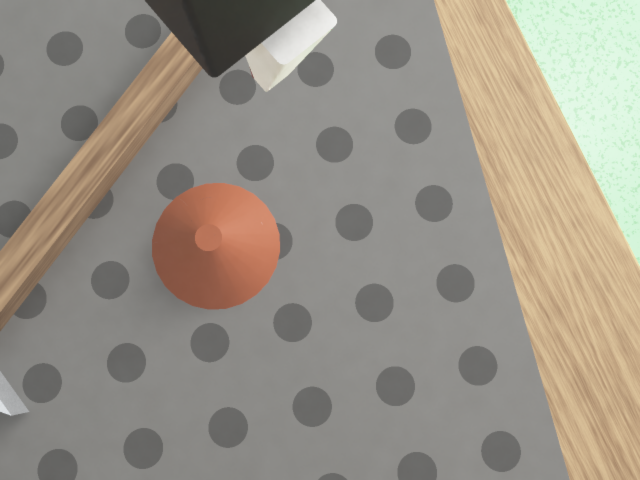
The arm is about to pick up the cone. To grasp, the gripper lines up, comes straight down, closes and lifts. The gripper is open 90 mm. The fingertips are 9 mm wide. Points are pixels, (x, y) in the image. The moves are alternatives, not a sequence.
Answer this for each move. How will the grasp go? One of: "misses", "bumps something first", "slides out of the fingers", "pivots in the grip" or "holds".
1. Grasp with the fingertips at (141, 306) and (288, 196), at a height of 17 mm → slides out of the fingers
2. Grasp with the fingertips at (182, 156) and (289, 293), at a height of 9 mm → slides out of the fingers
